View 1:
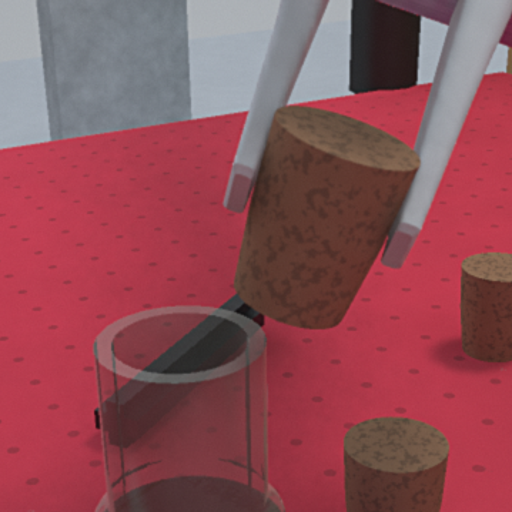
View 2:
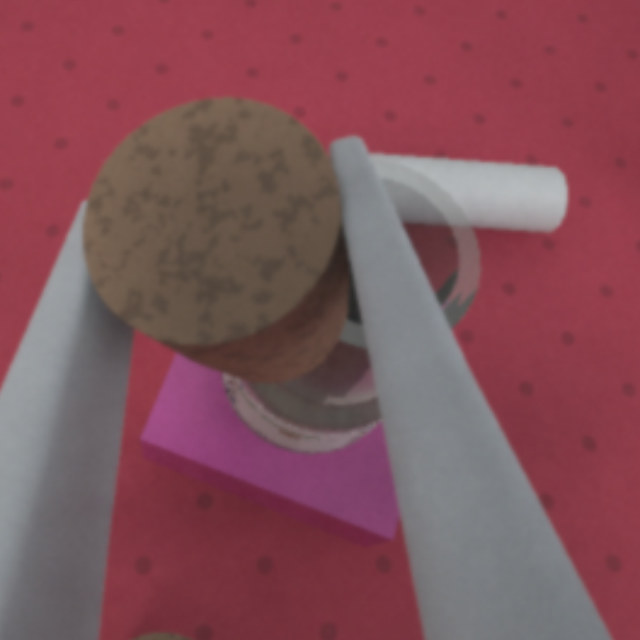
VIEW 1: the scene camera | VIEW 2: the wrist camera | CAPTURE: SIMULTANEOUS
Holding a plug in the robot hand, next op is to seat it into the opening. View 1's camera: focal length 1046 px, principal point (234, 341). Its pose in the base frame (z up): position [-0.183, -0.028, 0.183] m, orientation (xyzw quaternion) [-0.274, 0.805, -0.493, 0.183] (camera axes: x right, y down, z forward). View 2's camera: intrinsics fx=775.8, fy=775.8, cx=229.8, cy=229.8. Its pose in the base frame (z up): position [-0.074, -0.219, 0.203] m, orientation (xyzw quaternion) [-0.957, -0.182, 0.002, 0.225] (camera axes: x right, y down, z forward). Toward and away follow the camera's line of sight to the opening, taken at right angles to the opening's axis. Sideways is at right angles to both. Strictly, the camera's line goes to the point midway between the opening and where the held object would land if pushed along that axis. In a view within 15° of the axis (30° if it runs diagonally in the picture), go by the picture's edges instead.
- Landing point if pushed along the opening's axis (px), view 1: (288, 326)
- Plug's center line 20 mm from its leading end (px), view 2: (237, 258)
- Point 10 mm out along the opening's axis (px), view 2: (394, 221)
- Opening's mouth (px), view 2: (377, 249)
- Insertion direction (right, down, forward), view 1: [0.02, 0.89, 0.45]

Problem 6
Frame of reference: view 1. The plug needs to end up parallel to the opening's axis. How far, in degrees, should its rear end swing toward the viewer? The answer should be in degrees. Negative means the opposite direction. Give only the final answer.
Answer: -3

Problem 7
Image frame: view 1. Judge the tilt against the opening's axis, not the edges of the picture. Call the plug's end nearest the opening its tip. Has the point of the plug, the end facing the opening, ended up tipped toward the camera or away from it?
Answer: Away from it

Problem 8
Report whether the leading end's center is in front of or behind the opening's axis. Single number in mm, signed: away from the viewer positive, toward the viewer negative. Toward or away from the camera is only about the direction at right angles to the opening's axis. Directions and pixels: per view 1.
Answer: 5.6
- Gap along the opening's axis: 5.9 mm
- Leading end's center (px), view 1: (288, 298)
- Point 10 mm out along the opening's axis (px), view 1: (177, 294)
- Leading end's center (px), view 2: (269, 305)
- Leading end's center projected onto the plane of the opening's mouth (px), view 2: (264, 318)

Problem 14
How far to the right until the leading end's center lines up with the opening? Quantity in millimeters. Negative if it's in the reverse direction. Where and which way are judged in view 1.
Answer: -21.2

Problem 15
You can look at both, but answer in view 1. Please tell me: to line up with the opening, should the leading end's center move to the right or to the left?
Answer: Left
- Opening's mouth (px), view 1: (180, 341)

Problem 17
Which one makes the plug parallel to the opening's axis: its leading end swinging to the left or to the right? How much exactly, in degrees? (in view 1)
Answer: Right, 18 deg

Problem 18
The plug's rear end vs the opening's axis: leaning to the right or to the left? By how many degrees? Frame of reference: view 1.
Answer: Right, 18 deg
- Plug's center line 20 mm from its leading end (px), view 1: (322, 206)
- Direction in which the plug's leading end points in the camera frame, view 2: [0.24, 0.37, 0.90]

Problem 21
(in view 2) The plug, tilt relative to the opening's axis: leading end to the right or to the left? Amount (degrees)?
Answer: Right, 14 deg

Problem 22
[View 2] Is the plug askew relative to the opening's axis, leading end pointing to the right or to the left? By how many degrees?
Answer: Right, 14 deg
